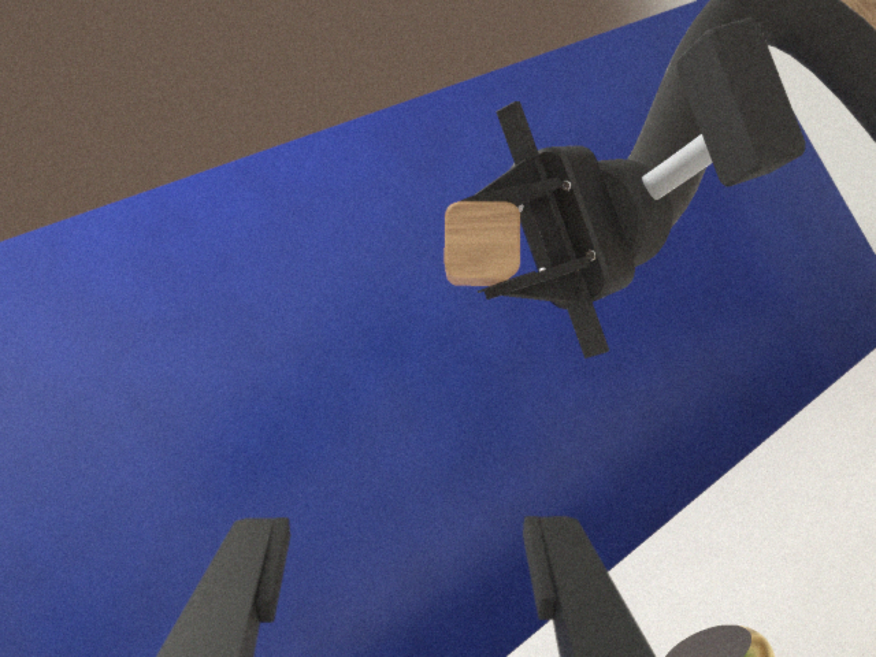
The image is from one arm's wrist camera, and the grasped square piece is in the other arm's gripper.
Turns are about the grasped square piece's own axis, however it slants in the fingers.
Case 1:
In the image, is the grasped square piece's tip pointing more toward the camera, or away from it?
Toward
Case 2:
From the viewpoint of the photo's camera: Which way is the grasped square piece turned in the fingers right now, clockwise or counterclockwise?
Clockwise
